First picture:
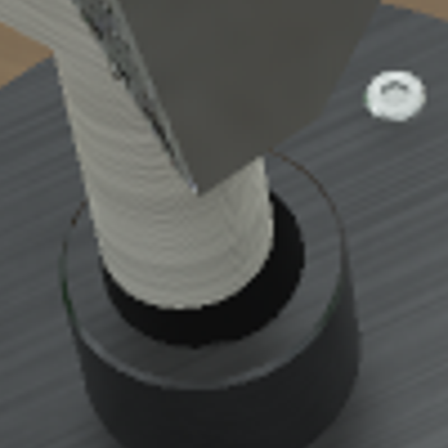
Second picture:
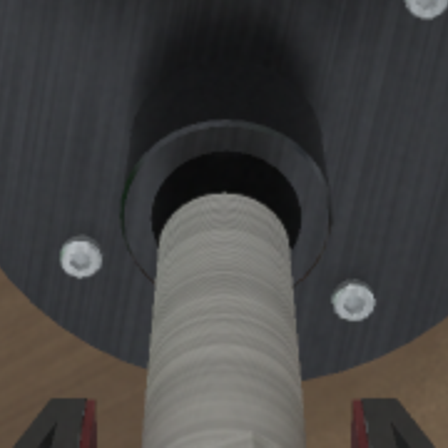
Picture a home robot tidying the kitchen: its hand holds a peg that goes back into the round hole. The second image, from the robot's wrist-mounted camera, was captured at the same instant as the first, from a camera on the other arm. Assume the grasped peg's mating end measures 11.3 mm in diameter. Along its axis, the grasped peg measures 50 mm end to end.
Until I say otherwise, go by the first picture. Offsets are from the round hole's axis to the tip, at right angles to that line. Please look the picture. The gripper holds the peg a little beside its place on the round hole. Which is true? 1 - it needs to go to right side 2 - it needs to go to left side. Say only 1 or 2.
1
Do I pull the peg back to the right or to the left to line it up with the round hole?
right
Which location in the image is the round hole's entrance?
(203, 258)
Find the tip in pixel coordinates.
(188, 242)
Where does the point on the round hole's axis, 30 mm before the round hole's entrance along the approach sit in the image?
(153, 6)
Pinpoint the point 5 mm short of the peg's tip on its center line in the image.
(180, 202)
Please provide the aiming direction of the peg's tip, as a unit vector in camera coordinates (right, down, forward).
[0.05, 0.55, 0.83]
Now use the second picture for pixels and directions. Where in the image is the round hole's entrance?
(226, 219)
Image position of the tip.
(224, 243)
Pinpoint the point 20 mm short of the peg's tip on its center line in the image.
(223, 400)
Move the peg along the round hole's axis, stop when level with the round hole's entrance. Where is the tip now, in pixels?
(224, 226)
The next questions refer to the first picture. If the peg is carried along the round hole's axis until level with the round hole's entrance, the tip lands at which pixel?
(192, 262)
